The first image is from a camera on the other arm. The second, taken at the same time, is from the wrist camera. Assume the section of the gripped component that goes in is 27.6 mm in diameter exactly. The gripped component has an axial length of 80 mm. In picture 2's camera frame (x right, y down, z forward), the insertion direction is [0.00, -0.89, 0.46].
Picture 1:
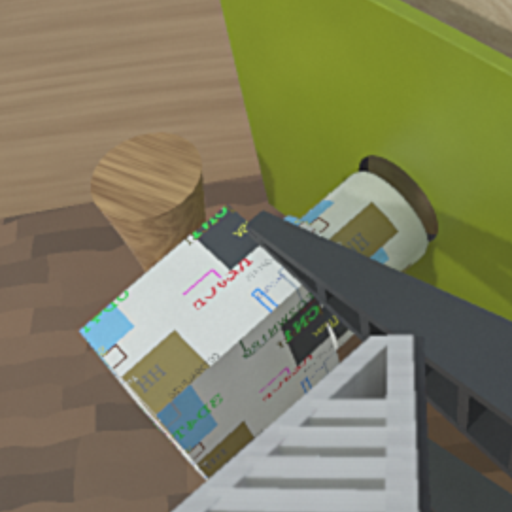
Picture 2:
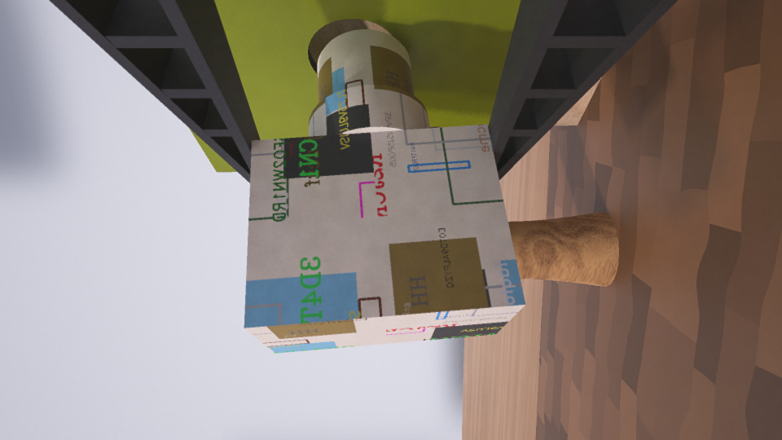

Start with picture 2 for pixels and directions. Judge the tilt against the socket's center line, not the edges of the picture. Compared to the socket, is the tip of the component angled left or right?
Left.
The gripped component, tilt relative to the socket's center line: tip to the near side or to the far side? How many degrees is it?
near side, 2°
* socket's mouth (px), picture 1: [397, 199]
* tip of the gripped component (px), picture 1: [390, 212]
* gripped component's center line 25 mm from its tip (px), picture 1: [321, 274]
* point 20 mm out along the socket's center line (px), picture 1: [343, 247]
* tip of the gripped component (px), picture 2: [363, 63]
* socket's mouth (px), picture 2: [354, 57]
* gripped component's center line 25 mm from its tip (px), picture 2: [369, 132]
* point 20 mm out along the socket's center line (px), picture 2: [352, 108]
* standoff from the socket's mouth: 2.6 mm
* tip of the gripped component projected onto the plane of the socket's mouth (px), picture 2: [363, 57]
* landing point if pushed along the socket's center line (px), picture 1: [397, 206]
